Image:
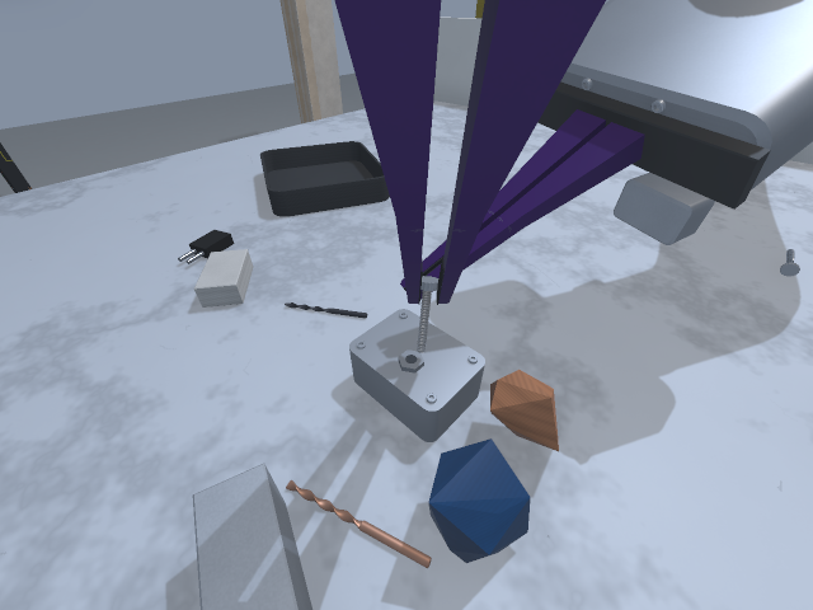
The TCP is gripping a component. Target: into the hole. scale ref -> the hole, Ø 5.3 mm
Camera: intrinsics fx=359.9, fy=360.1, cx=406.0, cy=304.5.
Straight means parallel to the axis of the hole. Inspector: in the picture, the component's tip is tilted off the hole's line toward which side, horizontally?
Left
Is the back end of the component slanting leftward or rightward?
It slants rightward.
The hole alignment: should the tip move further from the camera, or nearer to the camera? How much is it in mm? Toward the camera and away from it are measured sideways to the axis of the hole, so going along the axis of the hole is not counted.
nearer, 0.9 mm
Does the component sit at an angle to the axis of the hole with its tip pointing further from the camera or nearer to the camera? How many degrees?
nearer, 19°
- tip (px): (421, 351)
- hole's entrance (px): (411, 359)
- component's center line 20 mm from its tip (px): (425, 308)
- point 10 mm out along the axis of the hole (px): (411, 343)
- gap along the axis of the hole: 4.3 mm
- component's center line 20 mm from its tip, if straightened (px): (422, 317)
